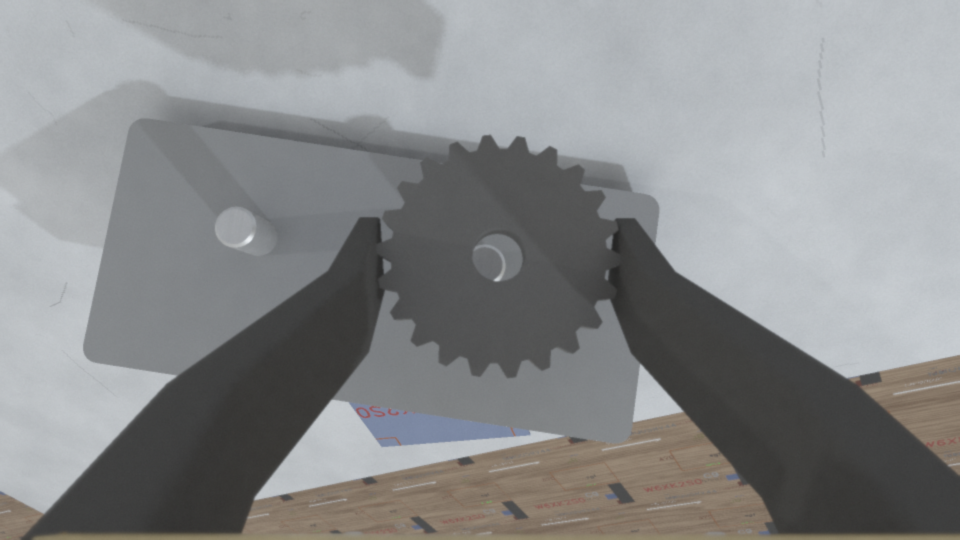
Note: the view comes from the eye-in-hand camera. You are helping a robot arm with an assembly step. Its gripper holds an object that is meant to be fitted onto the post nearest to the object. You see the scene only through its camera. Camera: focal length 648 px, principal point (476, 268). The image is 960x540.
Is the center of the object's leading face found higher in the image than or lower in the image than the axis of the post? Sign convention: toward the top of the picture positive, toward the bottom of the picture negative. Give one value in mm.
-1.6

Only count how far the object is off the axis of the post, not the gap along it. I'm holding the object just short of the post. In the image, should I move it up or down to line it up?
up

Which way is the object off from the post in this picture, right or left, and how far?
Right, 2.5 mm

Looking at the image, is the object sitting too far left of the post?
No
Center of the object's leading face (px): (497, 259)
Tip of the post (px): (484, 264)
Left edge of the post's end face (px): (466, 264)
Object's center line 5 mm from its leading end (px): (498, 256)
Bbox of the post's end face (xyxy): [467, 247, 502, 282]
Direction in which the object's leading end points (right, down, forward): [-0.01, 0.10, 1.00]

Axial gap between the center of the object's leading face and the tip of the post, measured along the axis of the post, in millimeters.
Hard to tell from nearly end-on: roughly 16 to 35 mm. A side view would help.
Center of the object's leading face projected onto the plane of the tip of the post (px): (493, 270)
